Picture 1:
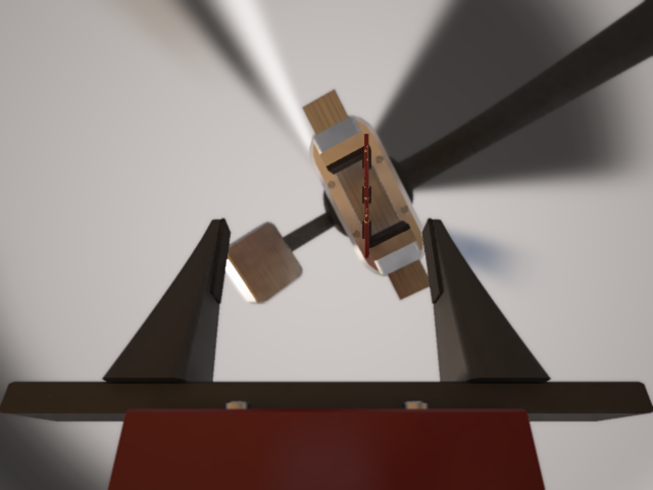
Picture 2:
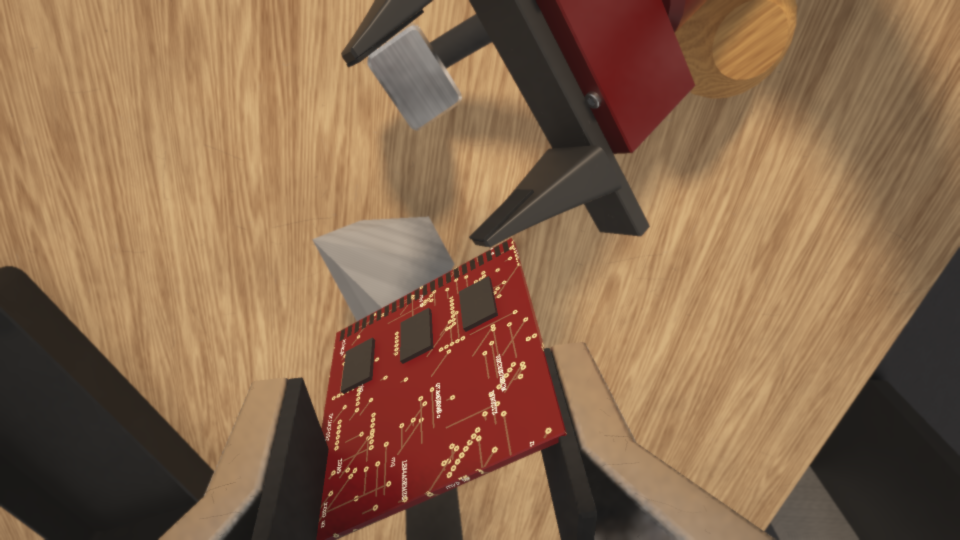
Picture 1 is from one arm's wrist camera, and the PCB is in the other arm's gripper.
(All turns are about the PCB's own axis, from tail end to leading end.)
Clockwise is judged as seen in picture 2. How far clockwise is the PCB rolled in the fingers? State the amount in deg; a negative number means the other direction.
-26
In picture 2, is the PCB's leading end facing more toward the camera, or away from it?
away
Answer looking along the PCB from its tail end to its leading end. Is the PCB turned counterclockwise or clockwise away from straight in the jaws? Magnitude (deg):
counterclockwise, 26°
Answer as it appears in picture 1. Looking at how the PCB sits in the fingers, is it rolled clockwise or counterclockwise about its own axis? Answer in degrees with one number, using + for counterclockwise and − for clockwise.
-26
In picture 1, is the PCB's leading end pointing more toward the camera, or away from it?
toward
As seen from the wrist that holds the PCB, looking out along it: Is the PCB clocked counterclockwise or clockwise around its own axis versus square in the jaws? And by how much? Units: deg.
counterclockwise, 26°
